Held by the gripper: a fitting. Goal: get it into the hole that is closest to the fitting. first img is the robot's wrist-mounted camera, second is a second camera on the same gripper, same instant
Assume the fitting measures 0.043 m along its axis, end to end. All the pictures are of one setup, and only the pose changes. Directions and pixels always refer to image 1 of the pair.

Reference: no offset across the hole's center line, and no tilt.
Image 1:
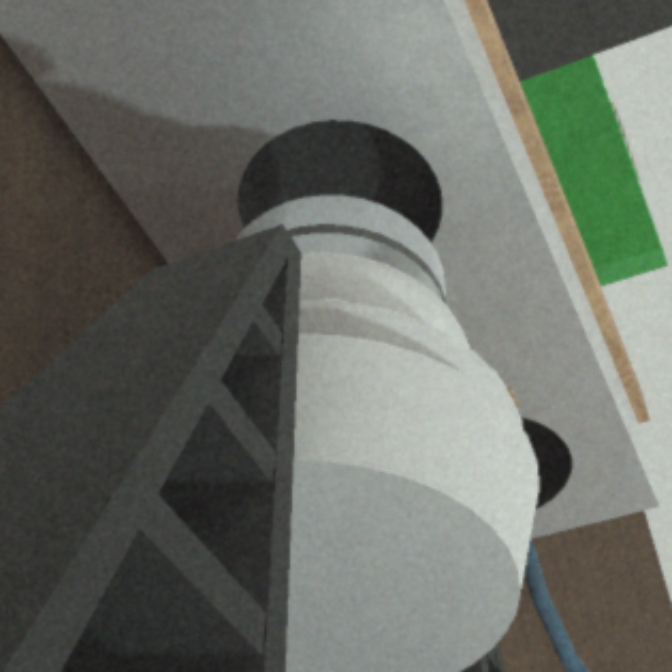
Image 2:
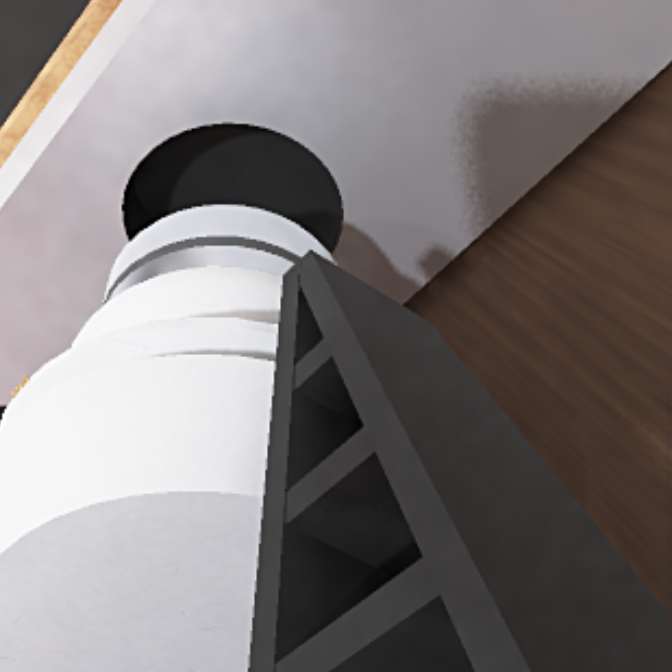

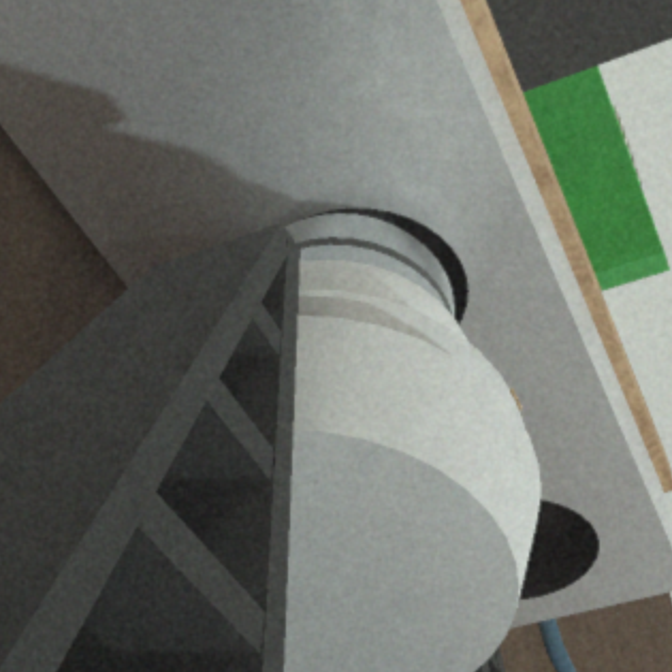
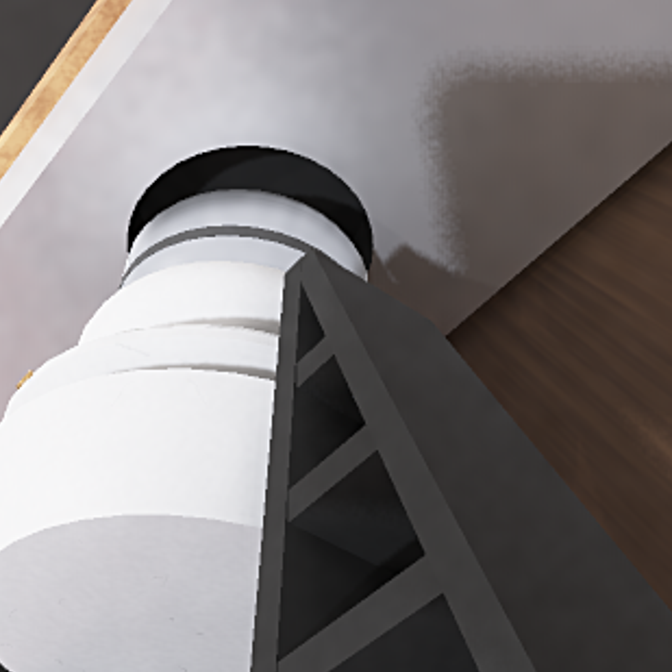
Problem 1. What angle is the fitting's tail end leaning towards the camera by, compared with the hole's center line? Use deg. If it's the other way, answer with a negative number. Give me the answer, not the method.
6
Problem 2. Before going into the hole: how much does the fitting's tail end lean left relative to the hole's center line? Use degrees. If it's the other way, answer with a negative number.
2
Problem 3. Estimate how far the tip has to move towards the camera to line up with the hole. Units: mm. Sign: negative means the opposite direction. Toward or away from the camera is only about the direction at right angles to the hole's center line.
-1.0
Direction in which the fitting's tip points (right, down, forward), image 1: [0.04, -0.49, 0.87]

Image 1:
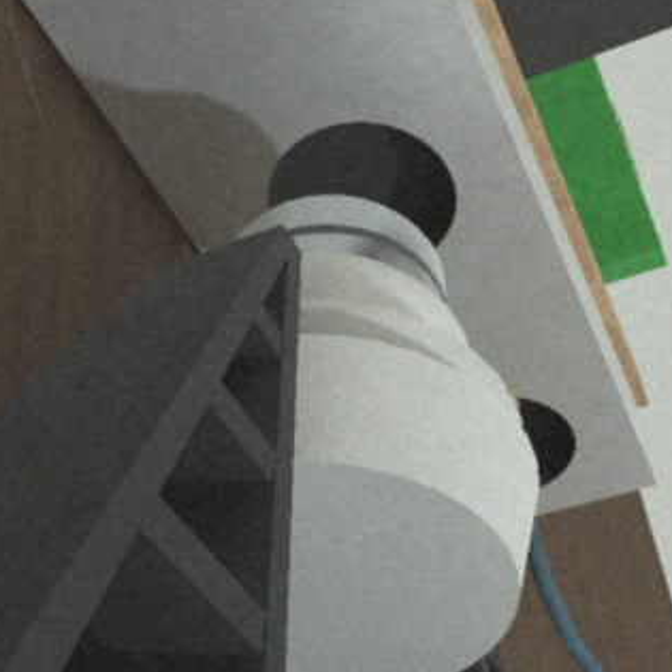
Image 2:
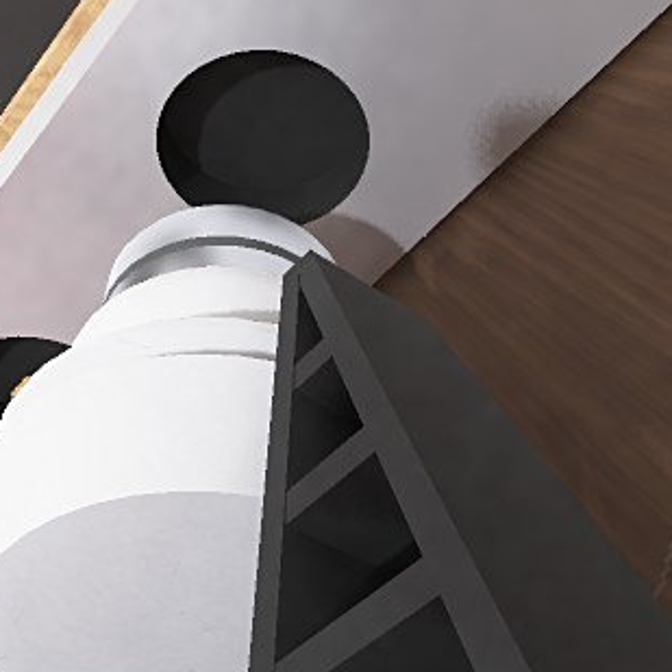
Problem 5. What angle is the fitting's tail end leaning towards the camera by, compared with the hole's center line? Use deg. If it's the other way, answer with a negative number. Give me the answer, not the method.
0
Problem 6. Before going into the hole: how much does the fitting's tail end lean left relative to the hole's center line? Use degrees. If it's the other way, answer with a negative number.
0
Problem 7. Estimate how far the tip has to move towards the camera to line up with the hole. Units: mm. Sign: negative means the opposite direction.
-5.5
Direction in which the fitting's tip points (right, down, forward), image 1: [0.00, -0.58, 0.81]

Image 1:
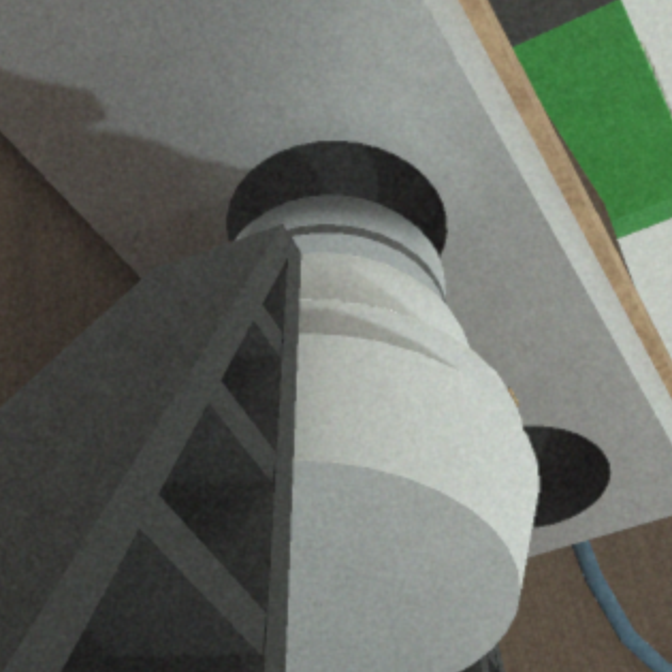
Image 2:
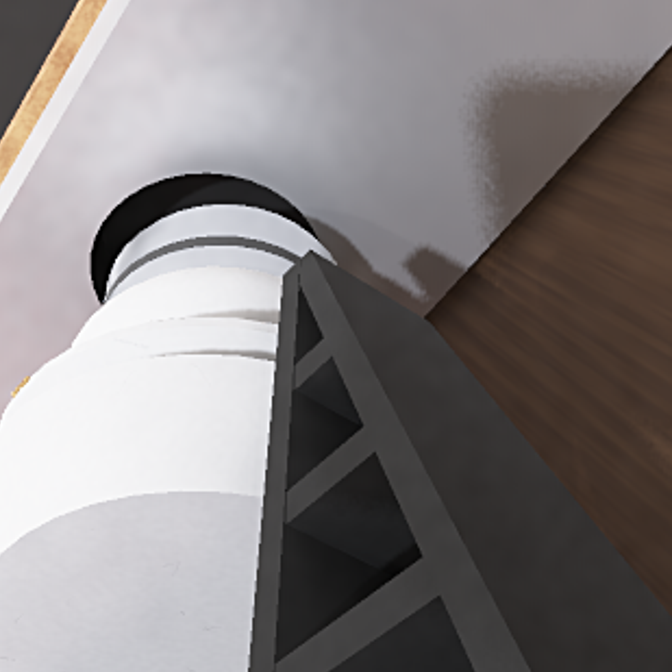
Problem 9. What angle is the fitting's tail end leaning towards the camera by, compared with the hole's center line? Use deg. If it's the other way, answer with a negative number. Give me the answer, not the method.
3
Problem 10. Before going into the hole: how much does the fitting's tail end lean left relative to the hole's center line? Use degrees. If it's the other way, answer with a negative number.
1
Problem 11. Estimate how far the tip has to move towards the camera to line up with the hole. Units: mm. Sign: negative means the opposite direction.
2.8
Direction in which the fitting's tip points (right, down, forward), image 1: [0.00, -0.58, 0.81]
